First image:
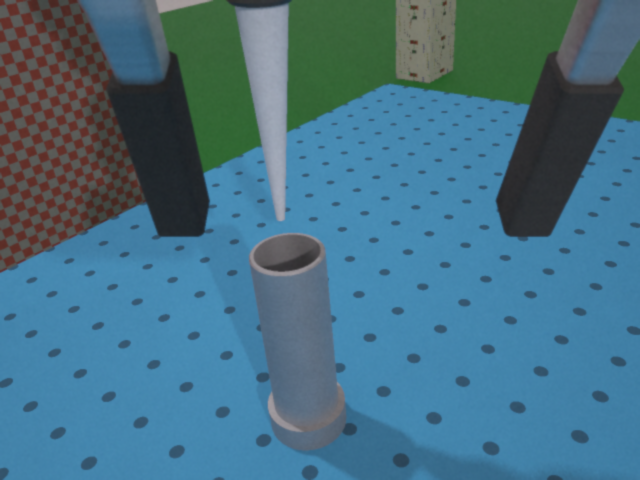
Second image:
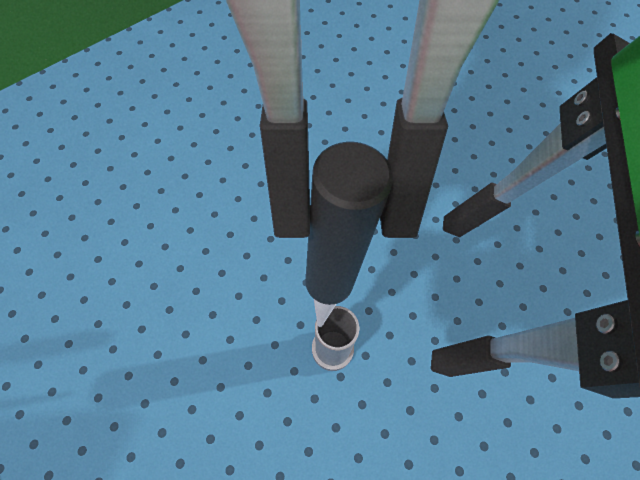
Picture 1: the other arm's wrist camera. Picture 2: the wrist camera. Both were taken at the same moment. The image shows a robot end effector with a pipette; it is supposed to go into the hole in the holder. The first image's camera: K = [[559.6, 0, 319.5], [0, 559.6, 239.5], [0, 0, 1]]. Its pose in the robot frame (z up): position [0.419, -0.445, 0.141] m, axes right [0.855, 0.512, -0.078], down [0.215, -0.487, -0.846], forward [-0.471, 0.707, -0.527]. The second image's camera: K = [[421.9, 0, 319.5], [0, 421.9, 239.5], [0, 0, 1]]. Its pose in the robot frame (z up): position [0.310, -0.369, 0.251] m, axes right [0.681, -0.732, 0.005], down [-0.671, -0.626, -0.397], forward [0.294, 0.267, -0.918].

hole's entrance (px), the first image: (287, 252)
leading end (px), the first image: (280, 218)
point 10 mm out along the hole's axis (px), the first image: (282, 218)
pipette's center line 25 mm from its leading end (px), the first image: (272, 129)
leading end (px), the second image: (320, 324)
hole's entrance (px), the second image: (337, 327)
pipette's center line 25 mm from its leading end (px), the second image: (323, 307)
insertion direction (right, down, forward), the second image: [0.00, 0.40, 0.92]
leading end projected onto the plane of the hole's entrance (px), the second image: (320, 326)
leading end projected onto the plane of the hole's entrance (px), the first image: (283, 237)
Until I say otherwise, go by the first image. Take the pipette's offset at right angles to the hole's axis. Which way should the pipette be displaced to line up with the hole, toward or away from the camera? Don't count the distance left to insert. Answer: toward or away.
toward
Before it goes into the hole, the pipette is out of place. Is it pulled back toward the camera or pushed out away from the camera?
Pushed out
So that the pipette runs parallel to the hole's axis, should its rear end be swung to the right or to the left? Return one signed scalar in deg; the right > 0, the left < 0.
-2
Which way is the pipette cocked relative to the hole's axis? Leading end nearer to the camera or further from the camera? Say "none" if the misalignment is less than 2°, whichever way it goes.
further
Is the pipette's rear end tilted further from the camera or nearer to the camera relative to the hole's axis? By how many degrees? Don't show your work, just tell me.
nearer, 3°
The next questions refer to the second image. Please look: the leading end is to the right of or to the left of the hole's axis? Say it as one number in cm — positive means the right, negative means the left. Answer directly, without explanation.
-0.76
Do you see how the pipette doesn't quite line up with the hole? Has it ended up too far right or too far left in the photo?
It's ended up too far left.
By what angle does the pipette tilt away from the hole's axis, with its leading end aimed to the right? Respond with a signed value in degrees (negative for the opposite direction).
-3
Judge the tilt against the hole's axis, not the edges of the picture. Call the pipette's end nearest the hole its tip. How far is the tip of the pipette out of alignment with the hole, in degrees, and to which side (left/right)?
3 degrees, left
